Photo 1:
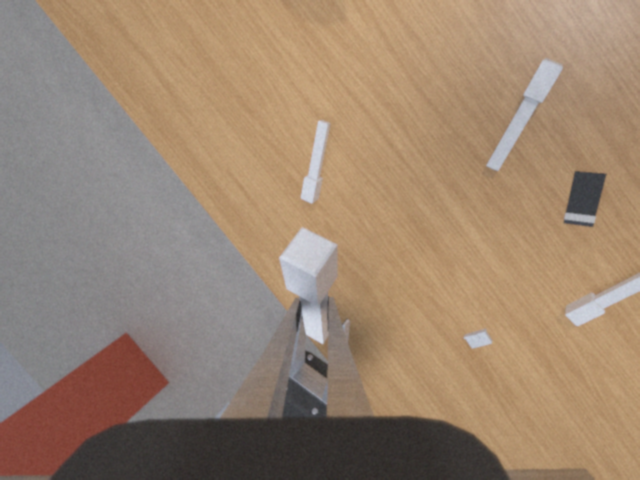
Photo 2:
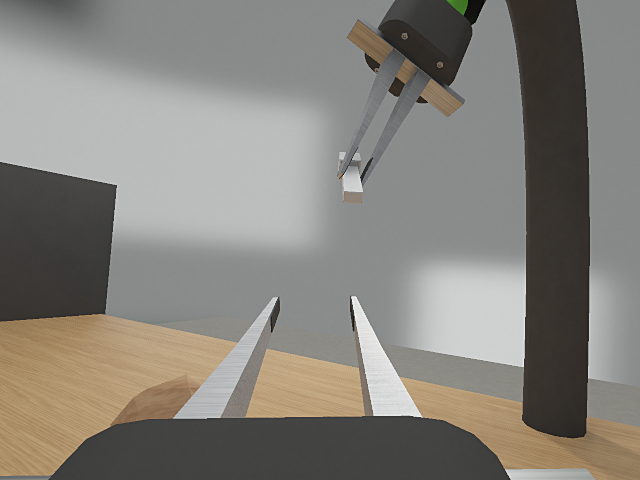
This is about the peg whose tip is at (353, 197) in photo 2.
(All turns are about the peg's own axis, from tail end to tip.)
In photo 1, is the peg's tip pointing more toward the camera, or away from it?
Away

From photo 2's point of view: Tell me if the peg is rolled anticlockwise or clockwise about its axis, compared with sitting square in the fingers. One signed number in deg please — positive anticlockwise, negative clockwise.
31

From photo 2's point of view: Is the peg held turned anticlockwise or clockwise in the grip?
Anticlockwise
